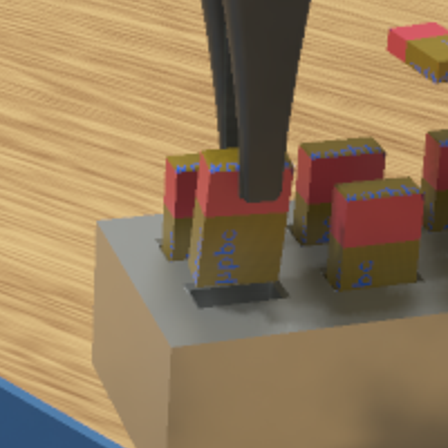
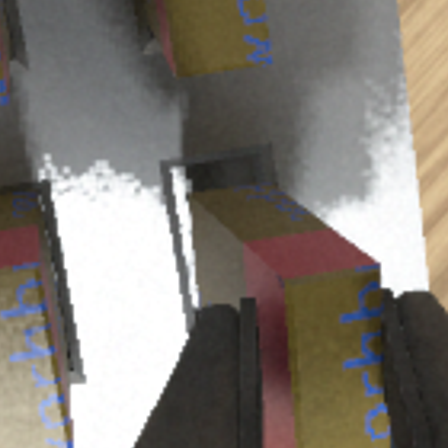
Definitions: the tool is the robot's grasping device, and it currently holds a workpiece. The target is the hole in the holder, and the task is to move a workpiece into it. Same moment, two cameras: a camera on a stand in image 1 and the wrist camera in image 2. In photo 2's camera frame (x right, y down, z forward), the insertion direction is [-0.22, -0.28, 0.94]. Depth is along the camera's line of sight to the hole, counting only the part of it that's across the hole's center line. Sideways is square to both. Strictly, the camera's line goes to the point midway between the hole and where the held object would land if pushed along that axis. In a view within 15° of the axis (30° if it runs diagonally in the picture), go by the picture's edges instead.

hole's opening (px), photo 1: (236, 290)
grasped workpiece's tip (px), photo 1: (232, 274)
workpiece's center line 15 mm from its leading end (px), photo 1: (240, 212)
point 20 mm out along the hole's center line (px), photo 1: (242, 200)
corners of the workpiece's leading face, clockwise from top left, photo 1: (190, 267), (266, 262), (275, 281), (198, 287)
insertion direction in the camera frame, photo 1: [-0.04, 0.92, 0.39]
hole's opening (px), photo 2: (231, 255)
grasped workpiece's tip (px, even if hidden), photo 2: (235, 277)
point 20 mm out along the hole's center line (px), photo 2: (262, 329)
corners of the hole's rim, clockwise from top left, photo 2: (172, 170), (262, 155), (287, 335), (200, 351)
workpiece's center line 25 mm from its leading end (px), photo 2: (328, 368)
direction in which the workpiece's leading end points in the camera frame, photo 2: [-0.37, -0.24, 0.90]
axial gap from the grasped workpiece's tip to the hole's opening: 4 mm
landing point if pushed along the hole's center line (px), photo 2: (229, 265)
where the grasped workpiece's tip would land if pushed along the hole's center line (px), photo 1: (231, 290)

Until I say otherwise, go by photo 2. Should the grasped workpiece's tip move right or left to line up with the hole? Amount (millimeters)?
0 mm

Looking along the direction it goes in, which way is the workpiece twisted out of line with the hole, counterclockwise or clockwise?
It's twisted 3.8° clockwise out of line.

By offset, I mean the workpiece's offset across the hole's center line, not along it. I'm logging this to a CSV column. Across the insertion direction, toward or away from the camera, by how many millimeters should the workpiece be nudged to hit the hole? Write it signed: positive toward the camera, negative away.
1

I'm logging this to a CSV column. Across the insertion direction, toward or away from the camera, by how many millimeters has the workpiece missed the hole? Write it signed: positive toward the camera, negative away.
-1

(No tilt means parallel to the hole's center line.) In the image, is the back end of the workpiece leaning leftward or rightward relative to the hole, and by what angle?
Rightward, 8.5°

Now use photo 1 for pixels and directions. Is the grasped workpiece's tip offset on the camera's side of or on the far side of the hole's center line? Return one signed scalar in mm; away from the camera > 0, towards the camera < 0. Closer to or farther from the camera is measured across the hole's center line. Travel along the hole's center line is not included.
0
